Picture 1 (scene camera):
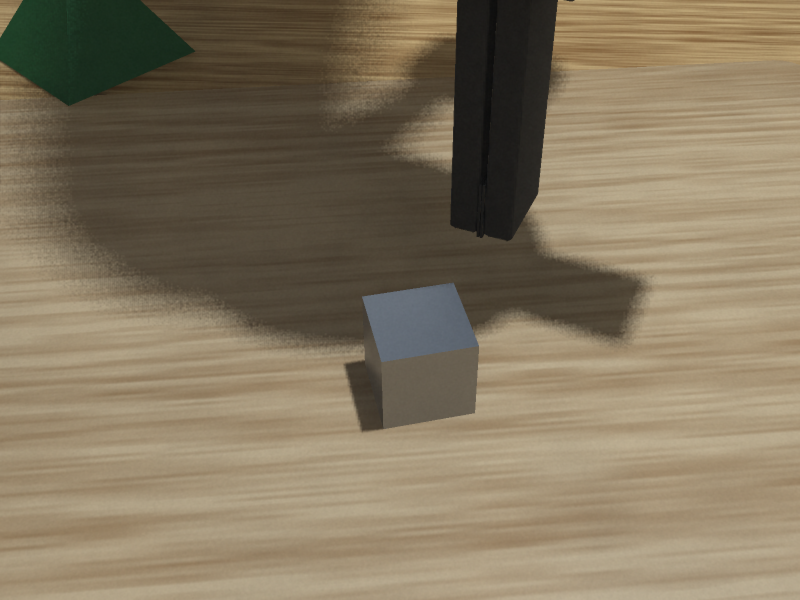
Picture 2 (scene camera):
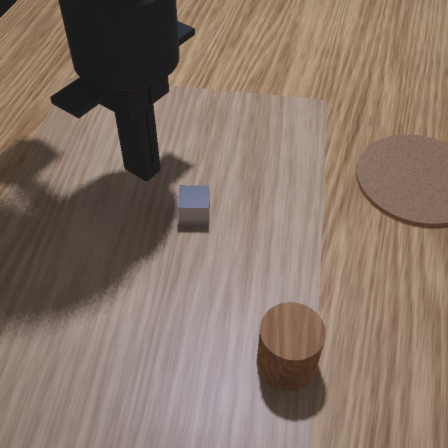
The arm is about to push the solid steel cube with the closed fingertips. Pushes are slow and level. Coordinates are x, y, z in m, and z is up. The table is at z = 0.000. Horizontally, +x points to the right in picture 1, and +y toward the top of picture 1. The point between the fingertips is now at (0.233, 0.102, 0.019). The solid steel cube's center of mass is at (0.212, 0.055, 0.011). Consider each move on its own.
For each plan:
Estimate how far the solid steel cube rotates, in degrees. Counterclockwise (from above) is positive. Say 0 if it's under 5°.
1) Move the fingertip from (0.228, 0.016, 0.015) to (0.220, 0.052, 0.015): 53
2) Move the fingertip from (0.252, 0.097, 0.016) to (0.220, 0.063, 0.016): 18
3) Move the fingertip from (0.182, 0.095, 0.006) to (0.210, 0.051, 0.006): 54
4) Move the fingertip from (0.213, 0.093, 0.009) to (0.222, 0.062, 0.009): -42
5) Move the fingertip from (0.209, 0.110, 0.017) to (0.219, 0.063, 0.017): -37
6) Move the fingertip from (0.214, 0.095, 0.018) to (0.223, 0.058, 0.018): -47
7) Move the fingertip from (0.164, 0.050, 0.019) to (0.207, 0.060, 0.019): -37
